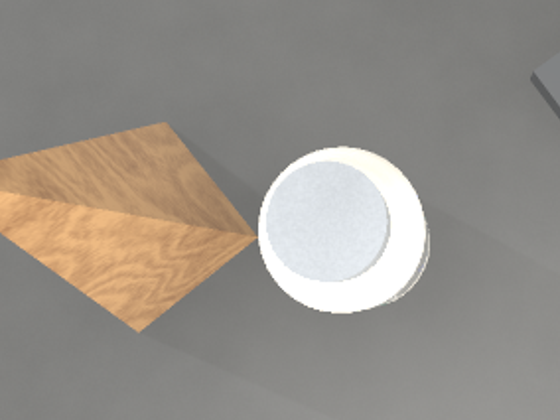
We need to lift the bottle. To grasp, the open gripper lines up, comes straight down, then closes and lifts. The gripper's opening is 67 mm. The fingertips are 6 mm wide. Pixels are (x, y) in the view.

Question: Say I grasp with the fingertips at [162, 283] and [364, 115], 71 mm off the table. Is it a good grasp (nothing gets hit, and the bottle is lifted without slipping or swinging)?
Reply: No.
